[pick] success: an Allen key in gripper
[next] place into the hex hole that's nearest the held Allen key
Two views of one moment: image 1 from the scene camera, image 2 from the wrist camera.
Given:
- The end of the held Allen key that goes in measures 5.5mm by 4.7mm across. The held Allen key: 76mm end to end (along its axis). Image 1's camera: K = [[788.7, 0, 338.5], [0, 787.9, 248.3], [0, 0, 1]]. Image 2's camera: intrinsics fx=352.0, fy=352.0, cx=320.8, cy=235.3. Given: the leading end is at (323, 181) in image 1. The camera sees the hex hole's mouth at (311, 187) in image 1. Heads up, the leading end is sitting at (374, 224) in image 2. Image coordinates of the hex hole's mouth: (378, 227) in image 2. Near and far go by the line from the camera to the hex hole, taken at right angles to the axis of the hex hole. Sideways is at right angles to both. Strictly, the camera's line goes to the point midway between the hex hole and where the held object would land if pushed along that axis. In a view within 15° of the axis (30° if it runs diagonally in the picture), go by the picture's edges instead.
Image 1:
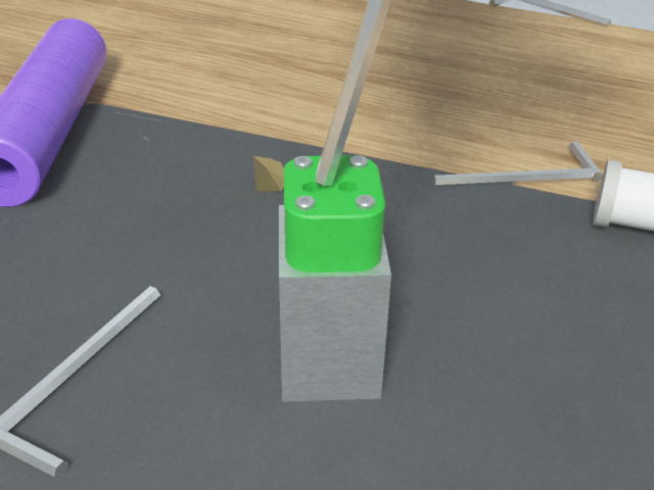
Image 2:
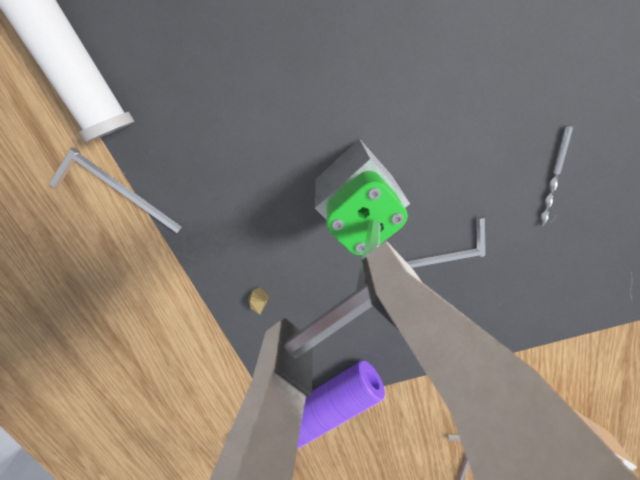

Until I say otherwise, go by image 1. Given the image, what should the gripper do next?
Tilt the Allen key's tail end 14.4° to the left, pivoting on its leading end. Shift the Allen key 3 mm to the left. Then slide it straight in.
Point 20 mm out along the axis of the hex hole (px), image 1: (312, 121)
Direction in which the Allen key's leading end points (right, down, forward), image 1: [-0.27, 0.79, 0.55]
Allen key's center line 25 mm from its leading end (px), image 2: (372, 240)
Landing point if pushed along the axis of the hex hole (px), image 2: (374, 222)
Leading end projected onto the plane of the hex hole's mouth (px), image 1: (323, 187)

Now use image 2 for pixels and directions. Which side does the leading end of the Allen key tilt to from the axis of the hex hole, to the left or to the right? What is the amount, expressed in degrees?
6.0° right

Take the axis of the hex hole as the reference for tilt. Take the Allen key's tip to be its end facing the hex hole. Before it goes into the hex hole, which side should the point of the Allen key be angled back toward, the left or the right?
It should be angled back toward the left.
